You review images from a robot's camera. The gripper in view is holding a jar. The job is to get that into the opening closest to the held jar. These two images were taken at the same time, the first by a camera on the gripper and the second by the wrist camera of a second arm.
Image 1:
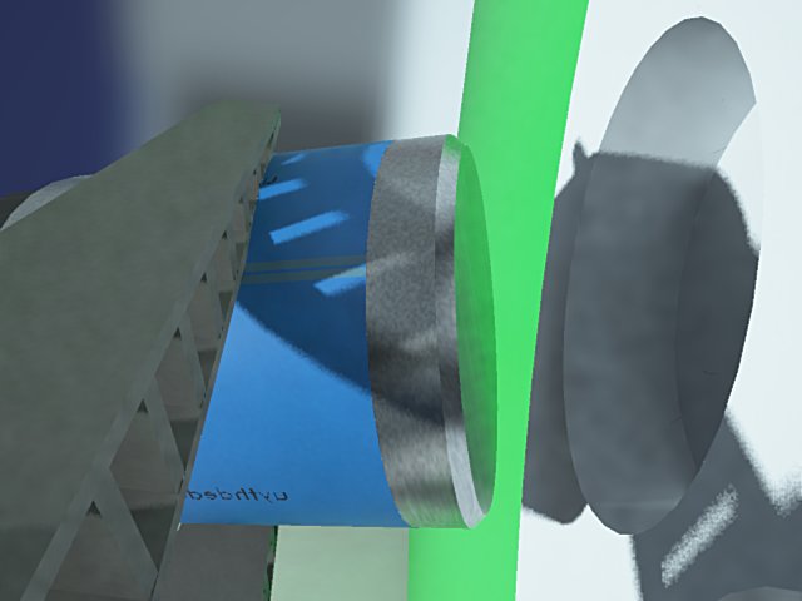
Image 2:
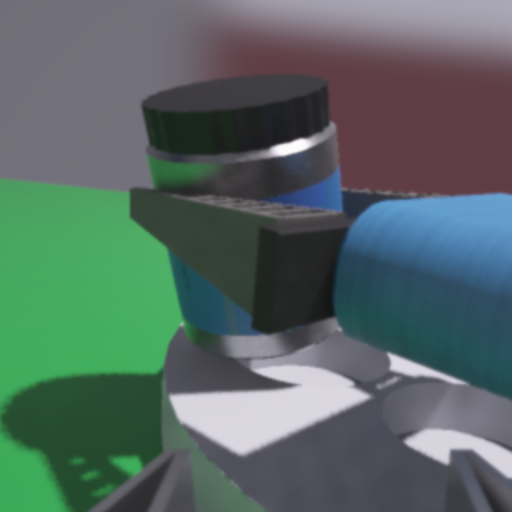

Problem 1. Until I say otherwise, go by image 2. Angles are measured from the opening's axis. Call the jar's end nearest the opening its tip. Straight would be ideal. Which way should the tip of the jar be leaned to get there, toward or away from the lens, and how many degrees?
Toward the lens, 11.2°

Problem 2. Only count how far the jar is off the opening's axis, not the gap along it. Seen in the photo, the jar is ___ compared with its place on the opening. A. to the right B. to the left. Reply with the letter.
B

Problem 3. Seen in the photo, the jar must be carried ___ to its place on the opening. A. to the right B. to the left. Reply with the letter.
A

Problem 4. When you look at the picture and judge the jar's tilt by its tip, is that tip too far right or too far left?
The tip is too far right.

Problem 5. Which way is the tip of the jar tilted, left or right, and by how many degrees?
Right, 11.2 degrees

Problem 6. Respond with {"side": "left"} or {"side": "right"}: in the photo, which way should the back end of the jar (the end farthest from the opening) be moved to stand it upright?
{"side": "right"}

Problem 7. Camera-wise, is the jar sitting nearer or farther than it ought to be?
nearer
